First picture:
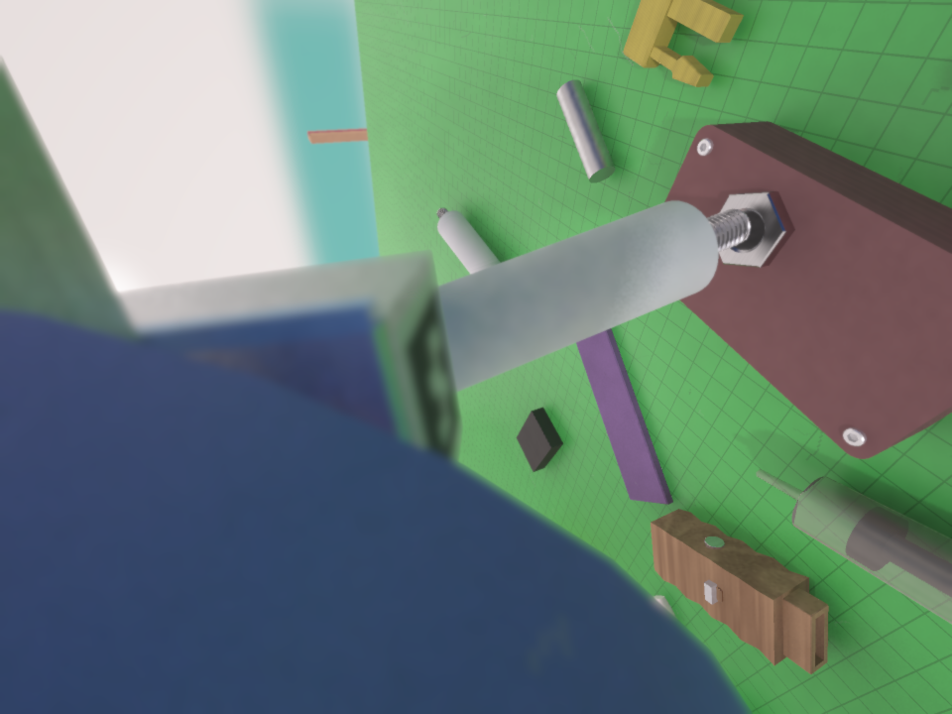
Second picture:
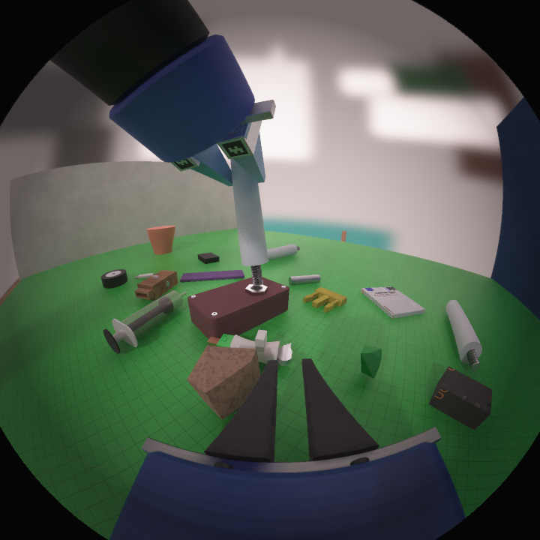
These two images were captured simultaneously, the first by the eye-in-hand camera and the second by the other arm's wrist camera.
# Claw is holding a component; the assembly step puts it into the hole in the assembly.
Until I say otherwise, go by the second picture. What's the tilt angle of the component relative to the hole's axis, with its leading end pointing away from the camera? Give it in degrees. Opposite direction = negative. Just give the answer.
-3

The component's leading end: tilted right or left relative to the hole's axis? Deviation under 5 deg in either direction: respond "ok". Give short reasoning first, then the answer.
Leading end at (258, 284)
50 mm back along its center line: (251, 231)
If it were straight, that would be at (258, 231)
The difference has a component of 7.9 px left
At about 1.14 px/mm, that's 7.9 / 1.14 = 6.9 mm
Its rear end leans asin(6.9 / 50) = 8° that way, so its leading end points right
So: right

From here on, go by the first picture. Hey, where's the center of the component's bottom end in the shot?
(734, 226)

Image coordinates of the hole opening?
(743, 230)

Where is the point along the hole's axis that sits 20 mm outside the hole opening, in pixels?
(690, 240)

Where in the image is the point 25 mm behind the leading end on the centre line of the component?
(665, 253)

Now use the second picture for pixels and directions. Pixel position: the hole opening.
(256, 287)

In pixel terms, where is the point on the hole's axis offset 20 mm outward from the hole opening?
(256, 267)

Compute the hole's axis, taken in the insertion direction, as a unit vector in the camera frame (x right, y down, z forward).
[-0.03, 0.94, 0.34]

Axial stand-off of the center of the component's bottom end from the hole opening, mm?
3.7 mm

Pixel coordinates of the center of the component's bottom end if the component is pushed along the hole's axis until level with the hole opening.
(258, 287)

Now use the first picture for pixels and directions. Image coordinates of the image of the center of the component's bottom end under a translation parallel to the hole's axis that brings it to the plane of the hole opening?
(743, 224)
